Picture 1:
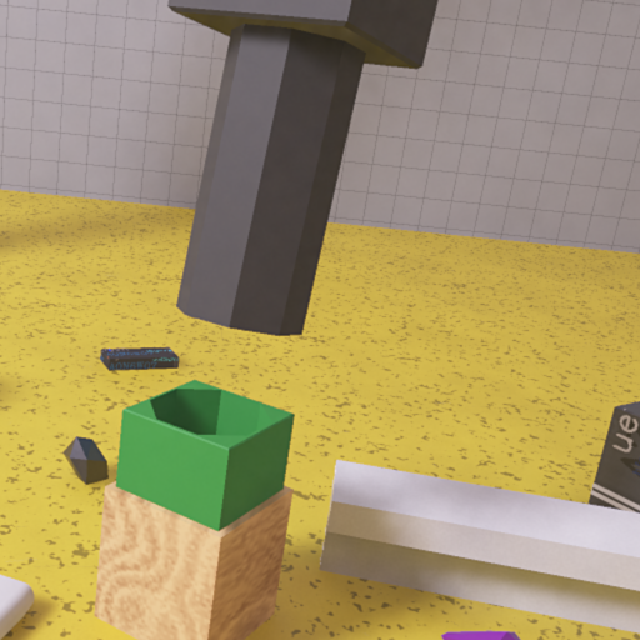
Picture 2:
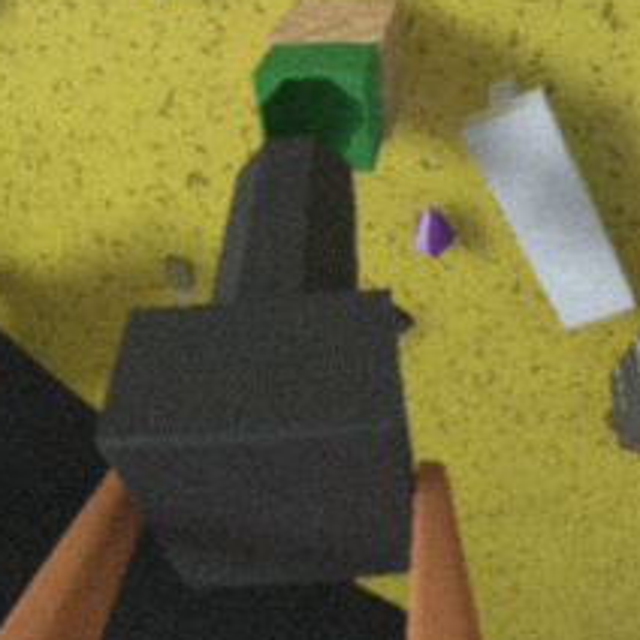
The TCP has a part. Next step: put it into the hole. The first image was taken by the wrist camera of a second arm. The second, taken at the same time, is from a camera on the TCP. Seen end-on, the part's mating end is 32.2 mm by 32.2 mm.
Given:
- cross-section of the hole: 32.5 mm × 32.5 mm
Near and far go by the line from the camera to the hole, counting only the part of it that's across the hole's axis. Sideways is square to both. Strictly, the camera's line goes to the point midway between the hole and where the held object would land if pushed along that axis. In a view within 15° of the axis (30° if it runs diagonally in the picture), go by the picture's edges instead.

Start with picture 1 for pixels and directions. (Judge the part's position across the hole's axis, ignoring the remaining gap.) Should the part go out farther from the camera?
Yes
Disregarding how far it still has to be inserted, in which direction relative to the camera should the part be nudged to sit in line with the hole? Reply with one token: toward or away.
away
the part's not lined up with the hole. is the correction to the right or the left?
to the left
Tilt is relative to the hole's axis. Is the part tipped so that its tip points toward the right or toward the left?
Its tip points toward the left.
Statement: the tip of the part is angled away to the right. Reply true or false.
false
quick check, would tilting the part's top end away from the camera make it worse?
yes
